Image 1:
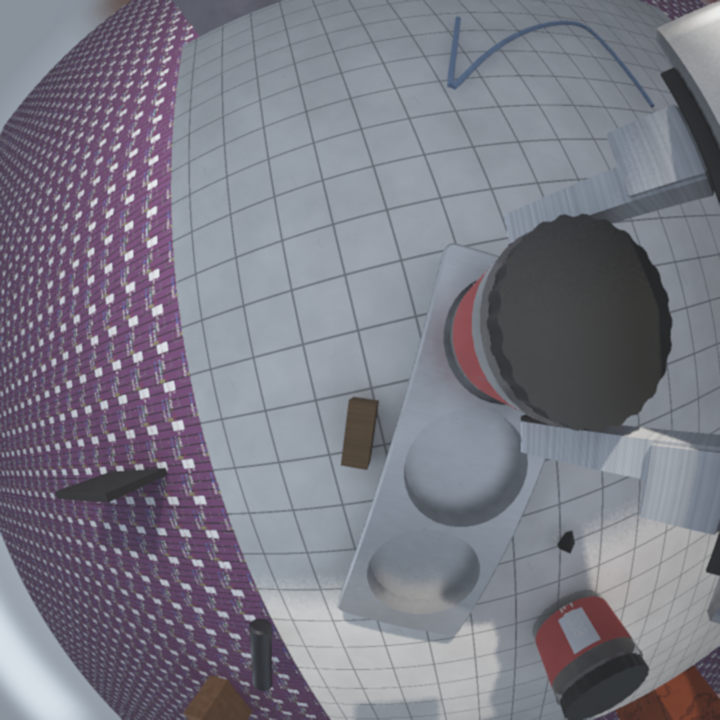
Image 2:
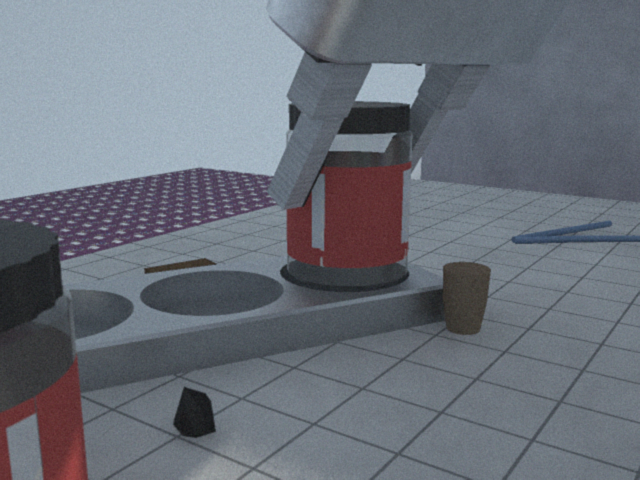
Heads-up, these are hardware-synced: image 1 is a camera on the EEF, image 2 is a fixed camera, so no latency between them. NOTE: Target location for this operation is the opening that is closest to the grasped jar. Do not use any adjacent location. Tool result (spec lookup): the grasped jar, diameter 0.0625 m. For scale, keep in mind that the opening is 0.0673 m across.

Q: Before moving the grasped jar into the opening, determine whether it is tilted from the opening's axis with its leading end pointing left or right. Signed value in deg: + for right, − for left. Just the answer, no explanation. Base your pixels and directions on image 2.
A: 0

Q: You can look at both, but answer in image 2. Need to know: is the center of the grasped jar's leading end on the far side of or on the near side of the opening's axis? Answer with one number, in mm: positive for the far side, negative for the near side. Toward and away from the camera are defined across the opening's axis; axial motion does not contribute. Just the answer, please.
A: 0

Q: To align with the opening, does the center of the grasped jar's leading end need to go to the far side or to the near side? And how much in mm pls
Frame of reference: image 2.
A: 0 mm

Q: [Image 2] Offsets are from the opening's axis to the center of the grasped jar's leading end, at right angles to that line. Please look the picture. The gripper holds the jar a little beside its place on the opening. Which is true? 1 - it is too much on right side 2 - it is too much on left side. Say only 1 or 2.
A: 1
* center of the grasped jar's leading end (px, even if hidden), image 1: (509, 336)
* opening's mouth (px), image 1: (507, 338)
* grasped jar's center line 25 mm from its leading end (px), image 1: (526, 333)
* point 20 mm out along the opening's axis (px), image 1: (520, 336)
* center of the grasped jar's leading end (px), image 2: (347, 271)
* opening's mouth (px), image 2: (344, 271)
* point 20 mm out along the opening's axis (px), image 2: (345, 234)
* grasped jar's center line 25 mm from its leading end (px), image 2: (347, 224)
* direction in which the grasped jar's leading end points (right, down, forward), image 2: [0.00, 0.97, 0.25]
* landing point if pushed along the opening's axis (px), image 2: (347, 271)
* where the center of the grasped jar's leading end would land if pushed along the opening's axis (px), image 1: (509, 336)
